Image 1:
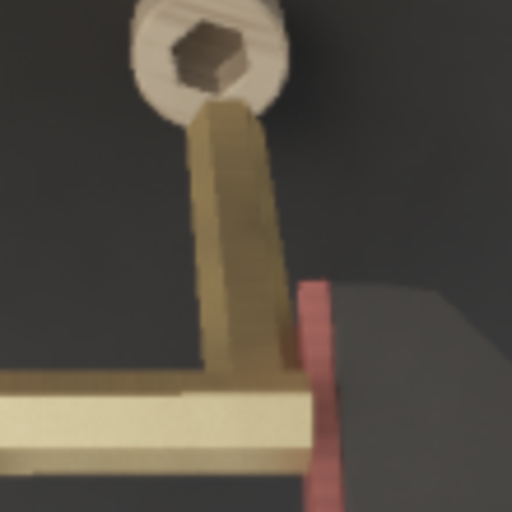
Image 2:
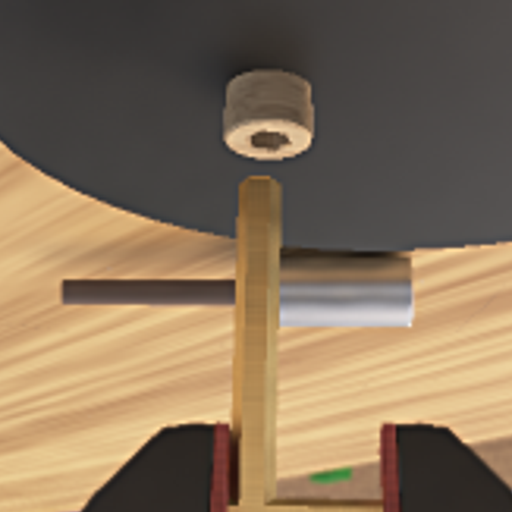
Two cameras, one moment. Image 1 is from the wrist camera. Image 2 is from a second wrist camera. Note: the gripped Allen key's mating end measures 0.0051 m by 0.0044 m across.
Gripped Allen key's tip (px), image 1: [224, 127]
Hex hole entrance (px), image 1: [210, 60]
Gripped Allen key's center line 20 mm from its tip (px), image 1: [238, 251]
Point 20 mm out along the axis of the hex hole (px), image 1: [220, 164]
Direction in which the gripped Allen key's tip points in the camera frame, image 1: [0.00, -0.28, 0.96]
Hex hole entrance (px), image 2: [267, 141]
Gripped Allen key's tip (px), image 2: [260, 182]
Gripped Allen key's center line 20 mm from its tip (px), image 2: [256, 340]
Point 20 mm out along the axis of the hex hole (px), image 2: [265, 293]
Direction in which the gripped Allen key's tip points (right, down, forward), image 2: [0.01, -0.92, 0.39]
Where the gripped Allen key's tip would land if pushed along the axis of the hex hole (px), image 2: [261, 132]
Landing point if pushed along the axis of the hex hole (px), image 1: [221, 93]
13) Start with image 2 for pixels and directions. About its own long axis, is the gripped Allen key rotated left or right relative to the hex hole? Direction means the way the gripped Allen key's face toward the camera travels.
Left
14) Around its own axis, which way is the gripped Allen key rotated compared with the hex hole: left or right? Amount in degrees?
18 degrees left
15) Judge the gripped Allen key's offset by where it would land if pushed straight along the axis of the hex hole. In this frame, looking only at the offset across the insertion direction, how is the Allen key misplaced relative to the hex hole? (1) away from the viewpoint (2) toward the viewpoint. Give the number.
2
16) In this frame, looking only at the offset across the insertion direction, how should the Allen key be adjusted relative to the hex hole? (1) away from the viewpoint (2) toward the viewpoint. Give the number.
1
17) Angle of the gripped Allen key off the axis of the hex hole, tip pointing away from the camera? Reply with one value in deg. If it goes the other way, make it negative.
1
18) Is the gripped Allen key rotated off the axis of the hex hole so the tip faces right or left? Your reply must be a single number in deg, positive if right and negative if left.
1
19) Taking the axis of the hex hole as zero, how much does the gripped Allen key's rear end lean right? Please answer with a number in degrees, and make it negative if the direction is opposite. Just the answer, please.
-1
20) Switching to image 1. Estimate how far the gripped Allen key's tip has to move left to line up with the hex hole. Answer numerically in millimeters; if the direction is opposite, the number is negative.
0.5
